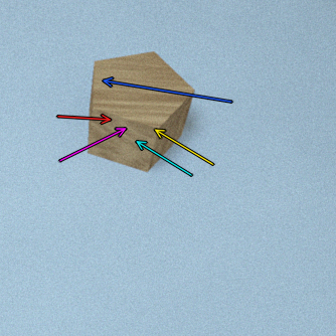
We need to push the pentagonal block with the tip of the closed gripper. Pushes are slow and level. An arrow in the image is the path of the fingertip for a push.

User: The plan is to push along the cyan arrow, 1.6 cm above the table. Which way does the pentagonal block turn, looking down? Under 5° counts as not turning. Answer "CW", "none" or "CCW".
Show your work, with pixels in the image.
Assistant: The push goes from (191, 175) to (137, 141).
In the image, it goes mostly left.
The center of mass is at (134, 110).
The push's line passes below the center of mass.
Pushing left, below the center of mass, turns it clockwise.
Answer: CW
